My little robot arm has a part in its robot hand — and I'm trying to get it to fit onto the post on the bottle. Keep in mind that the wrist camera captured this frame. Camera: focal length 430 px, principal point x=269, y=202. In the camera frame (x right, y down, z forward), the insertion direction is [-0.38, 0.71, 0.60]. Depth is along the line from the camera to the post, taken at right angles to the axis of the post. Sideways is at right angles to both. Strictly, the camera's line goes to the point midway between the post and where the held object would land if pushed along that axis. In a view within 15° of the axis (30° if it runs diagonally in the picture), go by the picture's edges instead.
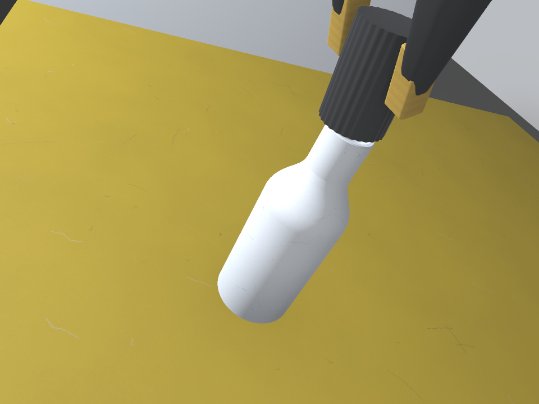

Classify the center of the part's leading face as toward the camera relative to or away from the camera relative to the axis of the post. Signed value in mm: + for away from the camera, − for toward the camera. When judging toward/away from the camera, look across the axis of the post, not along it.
-2.3
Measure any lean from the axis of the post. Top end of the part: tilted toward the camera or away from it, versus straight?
Toward
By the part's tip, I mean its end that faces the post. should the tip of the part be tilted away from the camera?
no
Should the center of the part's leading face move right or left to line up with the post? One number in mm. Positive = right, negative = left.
1.5
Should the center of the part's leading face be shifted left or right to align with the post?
Right
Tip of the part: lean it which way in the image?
Left
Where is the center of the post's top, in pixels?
x=351, y=130
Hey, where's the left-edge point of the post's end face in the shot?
x=329, y=117
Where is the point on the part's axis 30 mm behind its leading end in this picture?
x=393, y=27
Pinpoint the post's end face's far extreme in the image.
x=357, y=122
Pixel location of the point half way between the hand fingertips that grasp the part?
x=371, y=75
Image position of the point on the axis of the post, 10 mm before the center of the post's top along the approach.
x=368, y=104
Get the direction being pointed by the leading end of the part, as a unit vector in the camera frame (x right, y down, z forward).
[-0.26, 0.73, 0.63]
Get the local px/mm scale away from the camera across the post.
1.3
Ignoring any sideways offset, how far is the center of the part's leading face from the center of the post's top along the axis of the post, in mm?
3.5 mm
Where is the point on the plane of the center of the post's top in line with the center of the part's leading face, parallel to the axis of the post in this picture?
x=346, y=131
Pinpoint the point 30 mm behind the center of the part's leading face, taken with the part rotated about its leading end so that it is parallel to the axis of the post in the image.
x=406, y=31
